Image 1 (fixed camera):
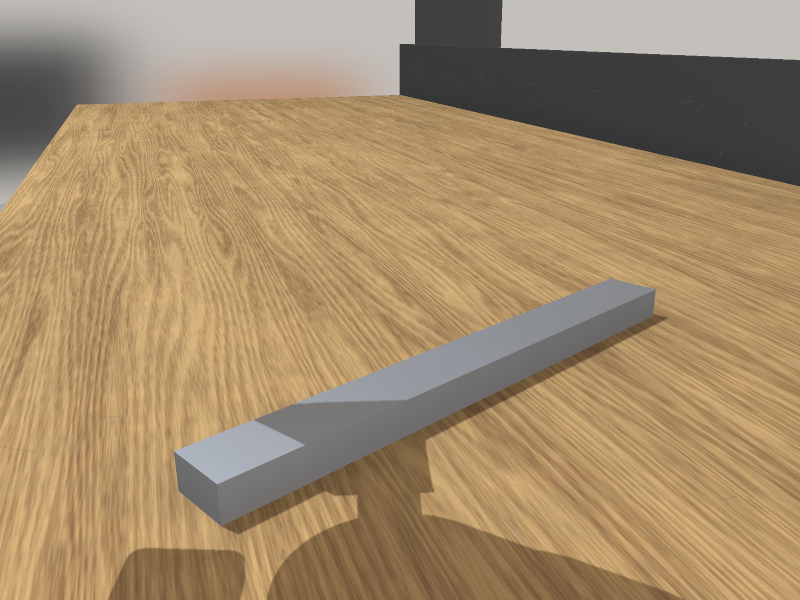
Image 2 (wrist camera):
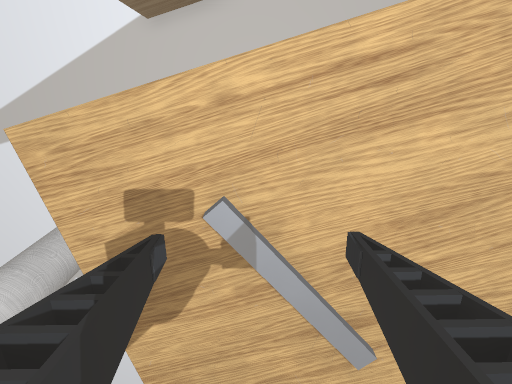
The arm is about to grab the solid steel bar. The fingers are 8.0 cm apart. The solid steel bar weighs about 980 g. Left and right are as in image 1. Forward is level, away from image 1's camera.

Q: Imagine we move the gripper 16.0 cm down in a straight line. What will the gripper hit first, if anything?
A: Nothing
